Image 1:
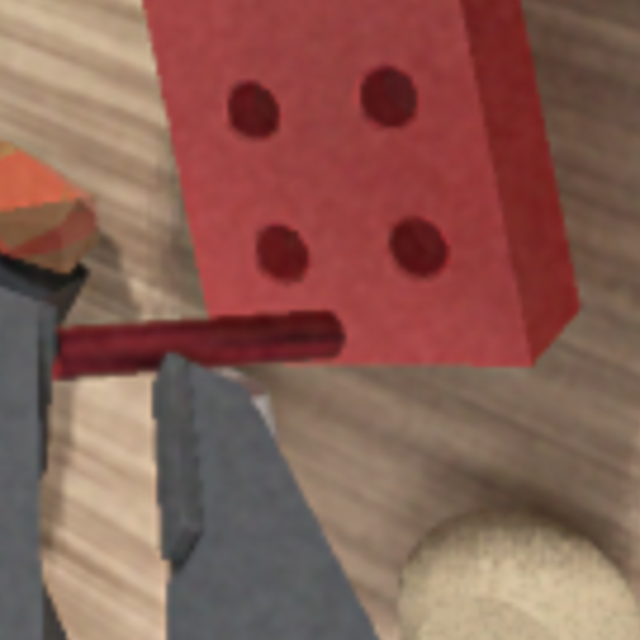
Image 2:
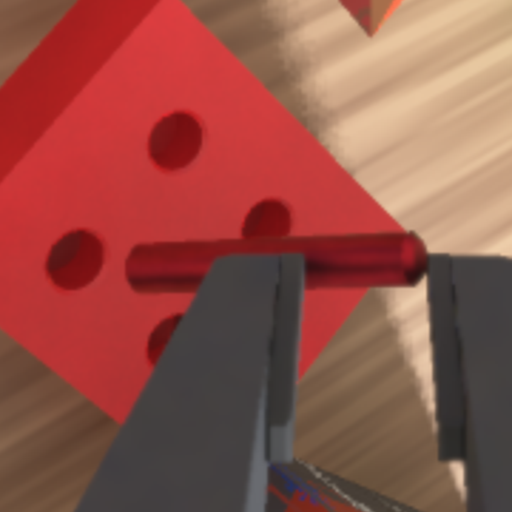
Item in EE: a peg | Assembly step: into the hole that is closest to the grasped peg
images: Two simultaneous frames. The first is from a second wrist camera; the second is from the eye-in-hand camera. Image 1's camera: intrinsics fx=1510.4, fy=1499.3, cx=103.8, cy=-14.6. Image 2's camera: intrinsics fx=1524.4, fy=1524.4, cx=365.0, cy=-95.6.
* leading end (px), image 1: [336, 333]
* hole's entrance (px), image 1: [416, 248]
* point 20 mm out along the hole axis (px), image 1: [343, 307]
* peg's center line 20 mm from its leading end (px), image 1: [167, 346]
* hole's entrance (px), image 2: [77, 261]
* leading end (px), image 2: [134, 268]
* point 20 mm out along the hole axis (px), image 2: [149, 318]
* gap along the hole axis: 18 mm
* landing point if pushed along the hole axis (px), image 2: [72, 223]
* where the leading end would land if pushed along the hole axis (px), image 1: [399, 281]
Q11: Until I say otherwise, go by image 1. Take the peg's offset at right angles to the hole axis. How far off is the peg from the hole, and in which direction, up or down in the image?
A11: 4 mm down
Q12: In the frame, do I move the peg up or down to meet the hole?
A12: up
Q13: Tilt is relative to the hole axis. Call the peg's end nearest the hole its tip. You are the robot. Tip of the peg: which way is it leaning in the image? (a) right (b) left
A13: a
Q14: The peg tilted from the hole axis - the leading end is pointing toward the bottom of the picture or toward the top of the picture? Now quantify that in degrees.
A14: 6 degrees down
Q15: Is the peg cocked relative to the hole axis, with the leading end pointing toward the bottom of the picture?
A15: yes
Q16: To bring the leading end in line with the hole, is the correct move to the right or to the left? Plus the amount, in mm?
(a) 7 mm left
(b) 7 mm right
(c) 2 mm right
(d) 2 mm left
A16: c
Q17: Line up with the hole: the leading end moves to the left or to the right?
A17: right
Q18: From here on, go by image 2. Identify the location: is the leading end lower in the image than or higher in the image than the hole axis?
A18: higher
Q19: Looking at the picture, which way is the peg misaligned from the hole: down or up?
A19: Up
